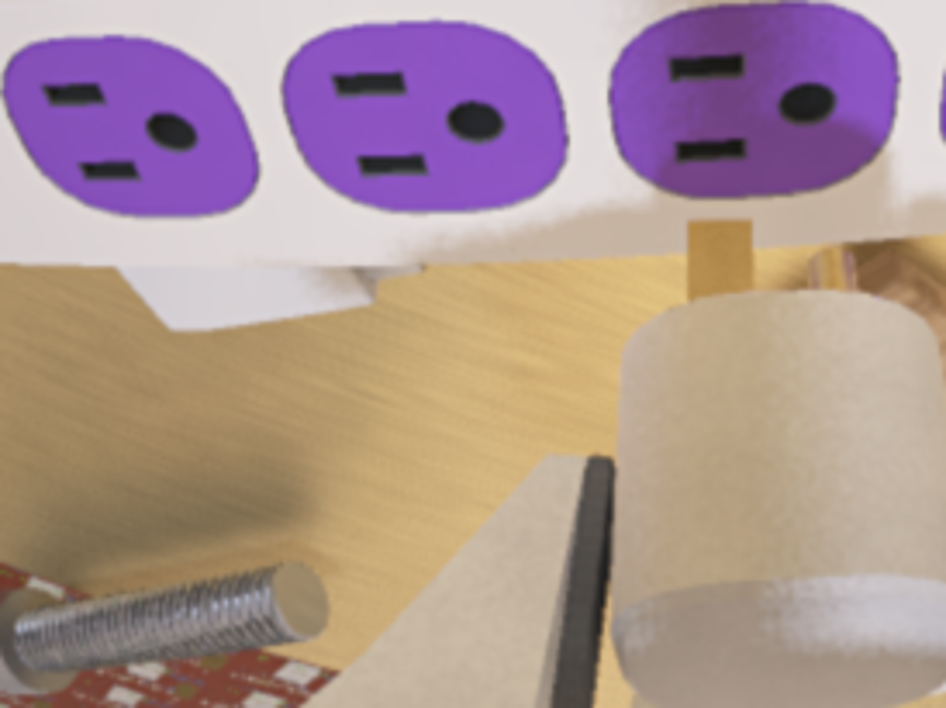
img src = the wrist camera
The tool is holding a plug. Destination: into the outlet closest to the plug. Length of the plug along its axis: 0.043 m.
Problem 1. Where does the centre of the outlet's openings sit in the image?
[755, 108]
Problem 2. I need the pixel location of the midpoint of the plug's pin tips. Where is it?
[772, 261]
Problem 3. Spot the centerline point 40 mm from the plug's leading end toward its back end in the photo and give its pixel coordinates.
[793, 630]
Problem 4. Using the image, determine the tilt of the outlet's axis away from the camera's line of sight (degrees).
44°
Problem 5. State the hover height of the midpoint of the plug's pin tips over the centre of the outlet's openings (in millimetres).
20 mm
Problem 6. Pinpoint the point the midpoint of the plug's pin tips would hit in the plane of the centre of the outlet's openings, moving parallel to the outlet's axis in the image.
[755, 125]
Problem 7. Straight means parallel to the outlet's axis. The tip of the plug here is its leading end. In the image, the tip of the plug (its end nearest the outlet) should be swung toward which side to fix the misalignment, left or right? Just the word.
left
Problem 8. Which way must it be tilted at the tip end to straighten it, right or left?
left
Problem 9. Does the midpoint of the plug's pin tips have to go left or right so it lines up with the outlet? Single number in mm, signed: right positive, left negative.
0
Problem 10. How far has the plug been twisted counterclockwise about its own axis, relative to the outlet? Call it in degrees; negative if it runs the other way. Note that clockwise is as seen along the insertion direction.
0
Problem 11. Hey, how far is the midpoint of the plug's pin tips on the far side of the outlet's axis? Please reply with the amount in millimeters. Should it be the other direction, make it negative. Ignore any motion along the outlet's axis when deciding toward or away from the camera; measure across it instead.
3
